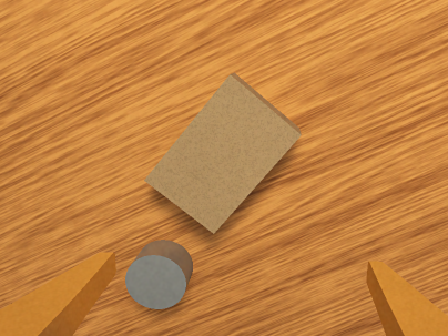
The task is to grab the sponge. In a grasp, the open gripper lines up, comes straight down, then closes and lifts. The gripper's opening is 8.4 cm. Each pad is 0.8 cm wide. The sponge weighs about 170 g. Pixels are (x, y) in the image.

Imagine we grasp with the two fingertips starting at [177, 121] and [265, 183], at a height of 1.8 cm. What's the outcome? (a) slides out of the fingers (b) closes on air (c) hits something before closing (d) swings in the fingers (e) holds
e
